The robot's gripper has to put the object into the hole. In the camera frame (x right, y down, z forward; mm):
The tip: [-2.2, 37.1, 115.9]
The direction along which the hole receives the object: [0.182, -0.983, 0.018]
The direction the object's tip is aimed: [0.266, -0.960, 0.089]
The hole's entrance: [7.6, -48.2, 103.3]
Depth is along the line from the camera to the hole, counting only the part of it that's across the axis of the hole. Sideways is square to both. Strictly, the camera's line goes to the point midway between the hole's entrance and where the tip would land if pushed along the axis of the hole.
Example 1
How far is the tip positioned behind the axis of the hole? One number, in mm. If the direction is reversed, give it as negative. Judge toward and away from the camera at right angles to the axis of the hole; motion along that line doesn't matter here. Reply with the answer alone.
14.3

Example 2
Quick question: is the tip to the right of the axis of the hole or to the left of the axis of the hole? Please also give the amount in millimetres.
5.6 mm right

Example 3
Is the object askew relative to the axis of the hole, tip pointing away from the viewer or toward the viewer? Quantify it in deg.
4 deg away

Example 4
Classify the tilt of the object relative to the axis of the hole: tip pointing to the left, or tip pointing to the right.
Right
